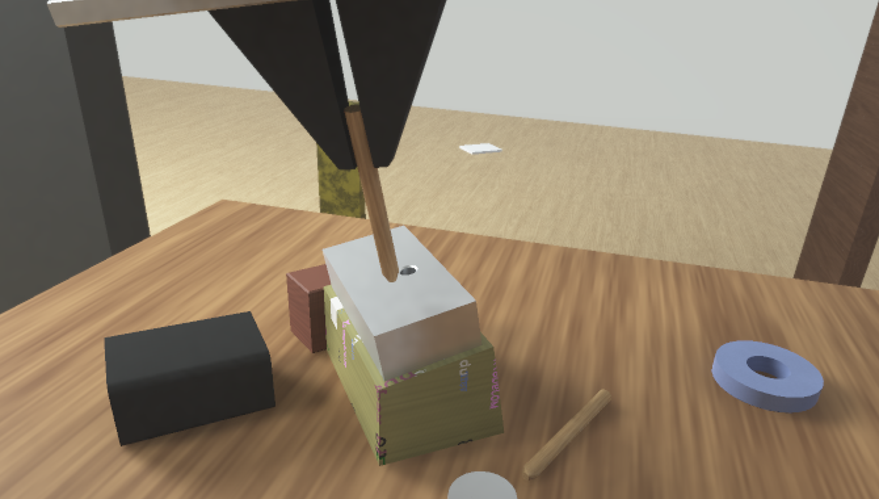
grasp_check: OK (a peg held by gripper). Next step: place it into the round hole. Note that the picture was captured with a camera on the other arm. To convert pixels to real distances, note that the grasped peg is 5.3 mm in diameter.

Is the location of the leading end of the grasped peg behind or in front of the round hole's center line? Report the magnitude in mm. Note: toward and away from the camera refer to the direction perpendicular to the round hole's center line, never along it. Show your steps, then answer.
Tip at [392, 279], round hole at [407, 270]
Gap along the axis ≈ 7.7 mm
Pushed straight in, it lands at [396, 300]
Its miss has a component of 27.5 px toward the viewer
Scale that way ≈ 1.48 px/mm
Offset = 27.5 / 1.48 = 18.6 mm
Final answer: in front, 18.6 mm
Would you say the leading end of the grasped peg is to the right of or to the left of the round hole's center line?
left
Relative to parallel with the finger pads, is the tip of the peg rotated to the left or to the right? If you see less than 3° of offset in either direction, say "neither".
neither
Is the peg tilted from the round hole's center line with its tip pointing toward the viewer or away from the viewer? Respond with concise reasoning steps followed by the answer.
Tip at [392, 279]
50 mm back along its center line: [359, 131]
If it were straight, that would be at [360, 123]
The difference has a component of 6.6 px toward the viewer
At about 1.01 px/mm, that's 6.6 / 1.01 = 6.5 mm
Its rear end leans asin(6.5 / 50) = 7° that way, so its tip points away from the viewer
Final answer: away
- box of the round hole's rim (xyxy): [399, 266, 416, 274]
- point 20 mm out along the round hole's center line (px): [397, 217]
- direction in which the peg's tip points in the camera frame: [0.10, 0.79, 0.61]
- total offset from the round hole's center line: 19.4 mm
